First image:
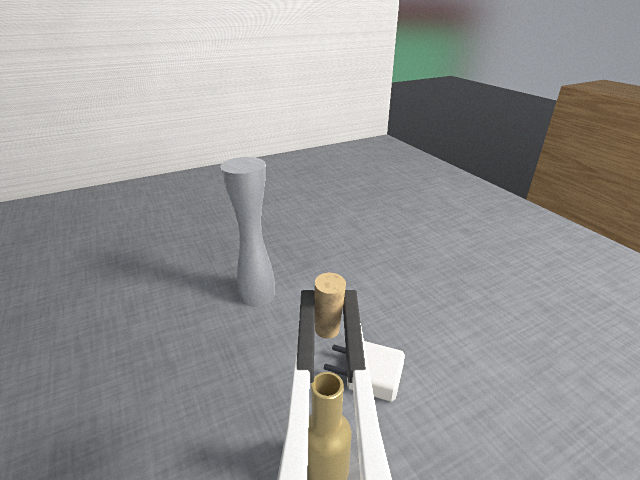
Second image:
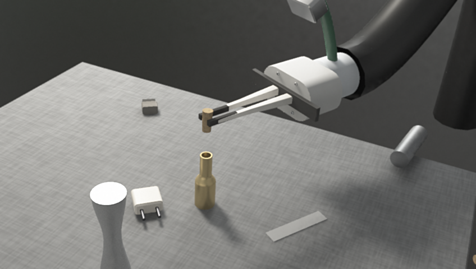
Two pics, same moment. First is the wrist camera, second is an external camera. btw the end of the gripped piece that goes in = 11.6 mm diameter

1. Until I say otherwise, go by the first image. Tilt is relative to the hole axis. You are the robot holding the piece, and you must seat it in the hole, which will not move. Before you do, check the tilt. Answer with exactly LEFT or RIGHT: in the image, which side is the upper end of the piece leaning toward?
RIGHT
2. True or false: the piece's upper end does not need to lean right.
true
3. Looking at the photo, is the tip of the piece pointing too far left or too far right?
It's pointing too far left.
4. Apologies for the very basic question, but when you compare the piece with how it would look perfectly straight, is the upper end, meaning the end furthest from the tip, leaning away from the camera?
No
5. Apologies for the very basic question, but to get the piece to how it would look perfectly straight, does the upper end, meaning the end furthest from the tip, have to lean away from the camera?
Yes
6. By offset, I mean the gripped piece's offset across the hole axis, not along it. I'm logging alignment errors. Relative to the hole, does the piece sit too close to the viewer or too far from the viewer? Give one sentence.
It sits too far from the viewer.
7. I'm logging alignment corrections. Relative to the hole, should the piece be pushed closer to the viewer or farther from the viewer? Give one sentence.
It should be pushed closer to the viewer.
